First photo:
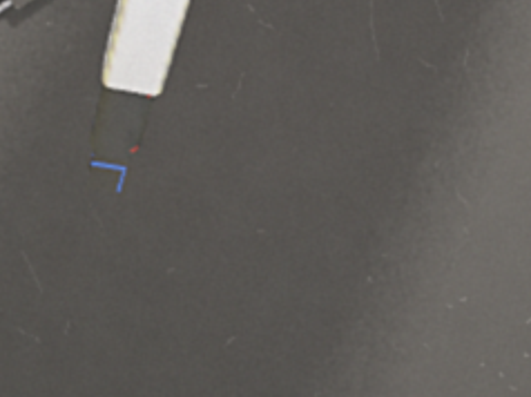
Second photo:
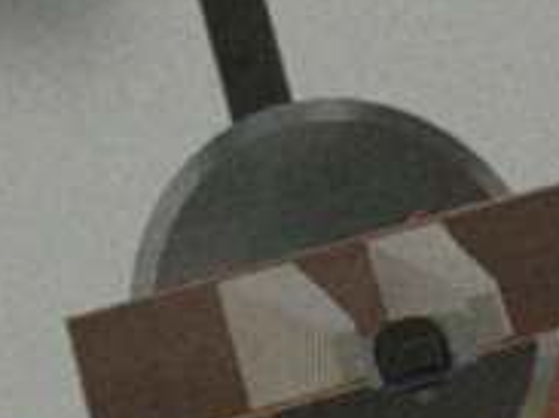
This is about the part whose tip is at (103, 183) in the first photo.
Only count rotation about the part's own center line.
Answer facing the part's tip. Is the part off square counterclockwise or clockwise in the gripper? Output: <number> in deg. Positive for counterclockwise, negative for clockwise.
0
